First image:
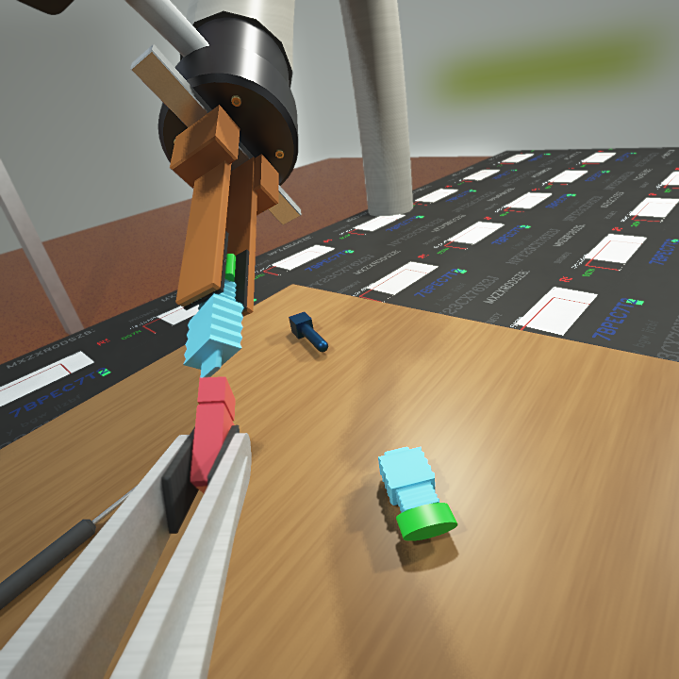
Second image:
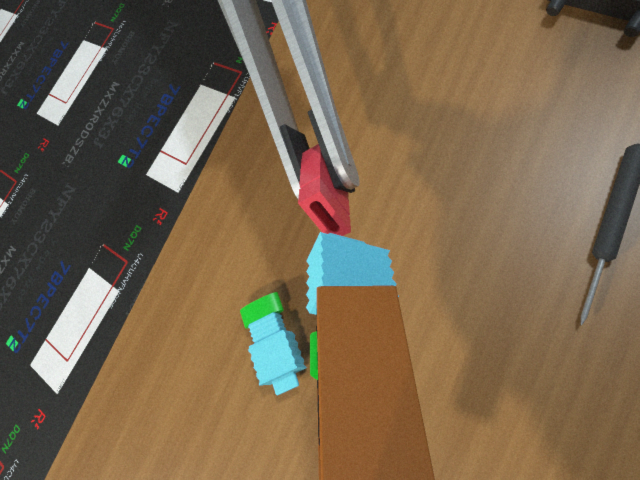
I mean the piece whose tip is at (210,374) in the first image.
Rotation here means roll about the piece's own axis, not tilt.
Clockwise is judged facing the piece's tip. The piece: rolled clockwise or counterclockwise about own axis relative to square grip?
counterclockwise

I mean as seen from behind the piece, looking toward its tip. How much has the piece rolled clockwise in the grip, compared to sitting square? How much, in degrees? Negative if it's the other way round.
19

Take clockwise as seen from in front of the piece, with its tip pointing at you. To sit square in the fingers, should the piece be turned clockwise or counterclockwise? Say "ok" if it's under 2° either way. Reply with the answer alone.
clockwise

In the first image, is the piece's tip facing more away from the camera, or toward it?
toward

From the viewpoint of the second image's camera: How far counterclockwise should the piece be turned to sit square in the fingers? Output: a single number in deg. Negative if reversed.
19
